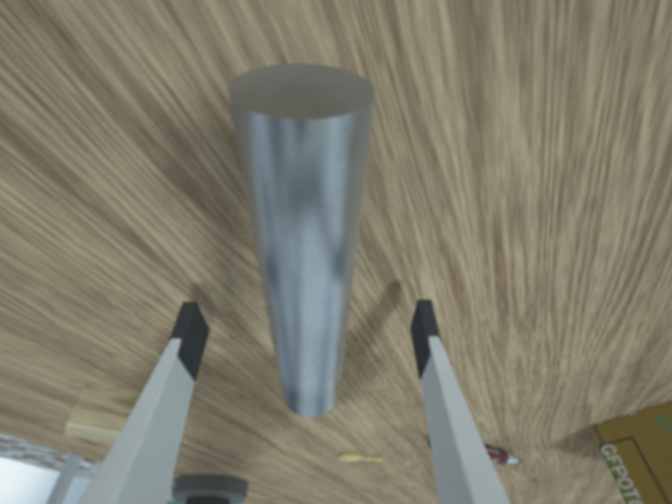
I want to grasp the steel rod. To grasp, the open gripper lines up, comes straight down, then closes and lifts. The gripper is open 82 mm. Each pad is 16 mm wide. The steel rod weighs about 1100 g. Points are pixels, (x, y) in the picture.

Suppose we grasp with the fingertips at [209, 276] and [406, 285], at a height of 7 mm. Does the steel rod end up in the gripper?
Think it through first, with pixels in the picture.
Way in: clear.
The fingers overlap it by 27 mm from their tips.
Width at the pads: 33 mm
Once gripped, the pads press on it head-on.
Weight: about 1100 g
Center of mass: [308, 301], 2 mm horizontally from the middle of where it's gripped
The pads can hold that.
Answer: Yes.
